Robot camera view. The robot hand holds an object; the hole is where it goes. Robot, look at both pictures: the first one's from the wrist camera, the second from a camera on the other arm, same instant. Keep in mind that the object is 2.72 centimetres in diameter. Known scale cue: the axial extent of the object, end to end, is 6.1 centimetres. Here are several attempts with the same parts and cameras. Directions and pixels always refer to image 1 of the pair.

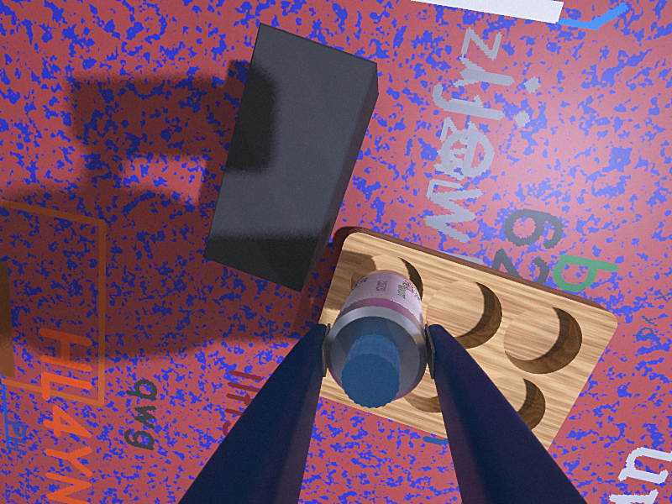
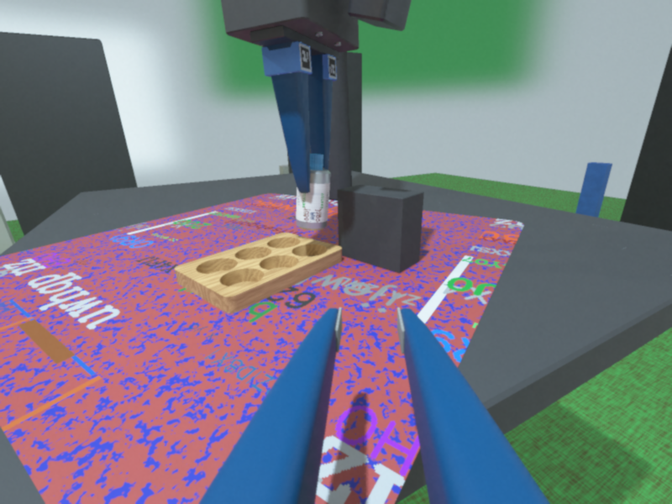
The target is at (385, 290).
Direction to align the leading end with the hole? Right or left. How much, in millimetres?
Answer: Right, 0.5 mm

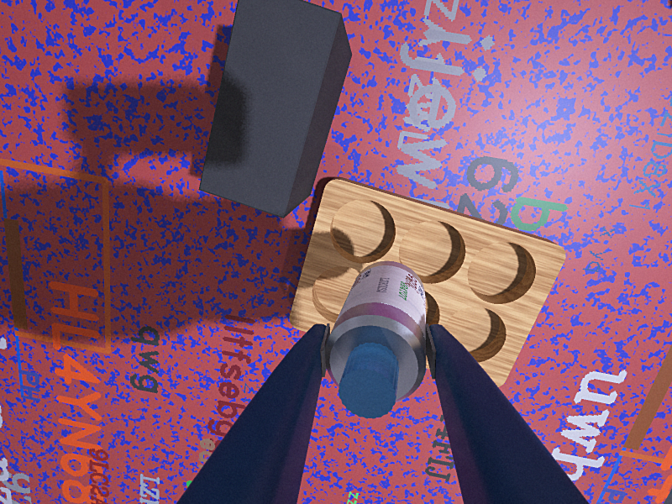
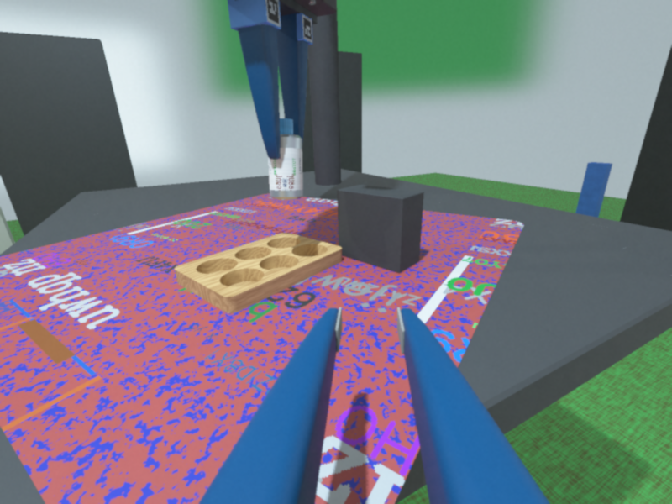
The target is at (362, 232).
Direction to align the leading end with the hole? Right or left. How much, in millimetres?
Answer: Left, 11.4 mm

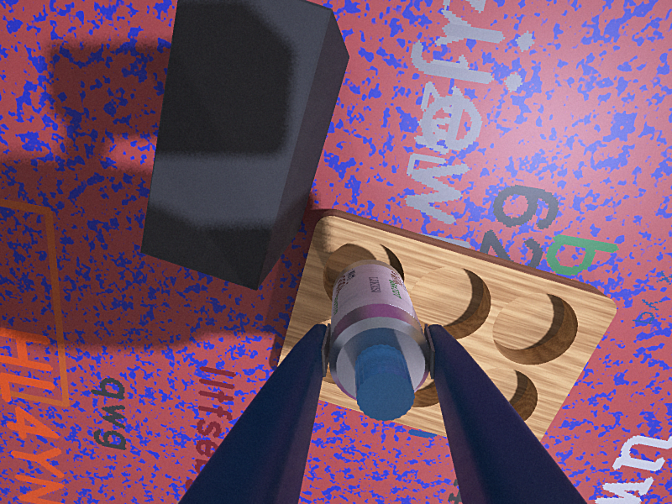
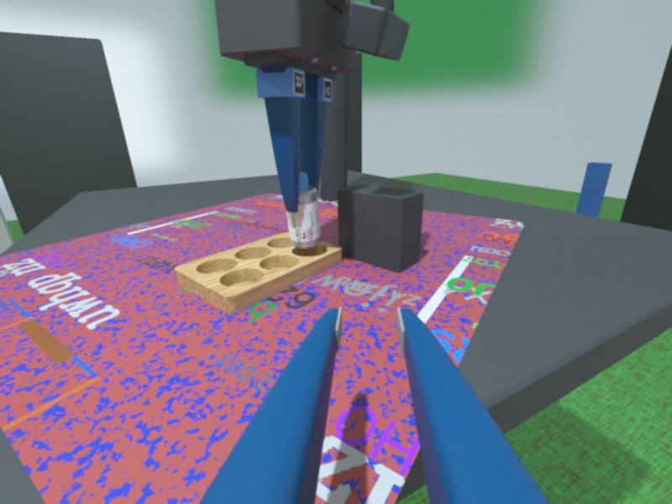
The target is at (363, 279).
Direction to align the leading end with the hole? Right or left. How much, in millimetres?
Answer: Left, 2.3 mm

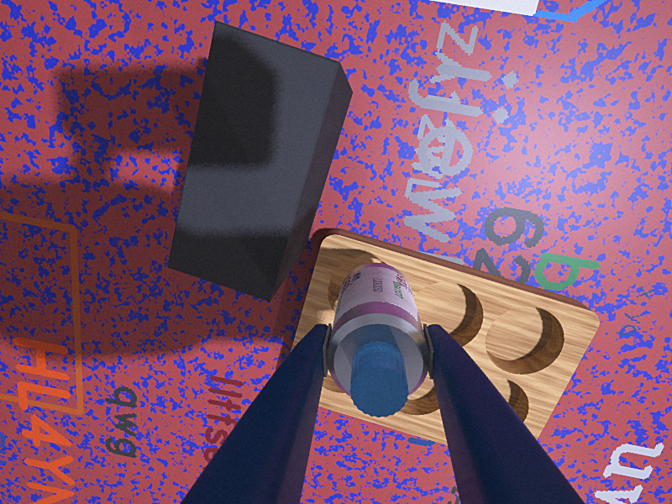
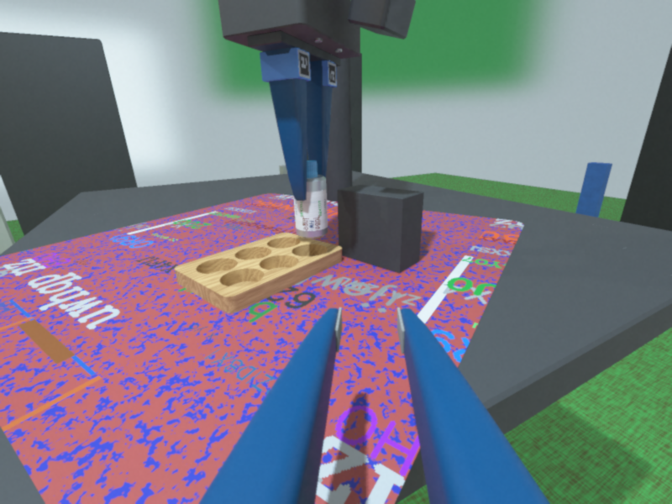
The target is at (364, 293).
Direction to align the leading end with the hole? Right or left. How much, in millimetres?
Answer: Left, 4.2 mm
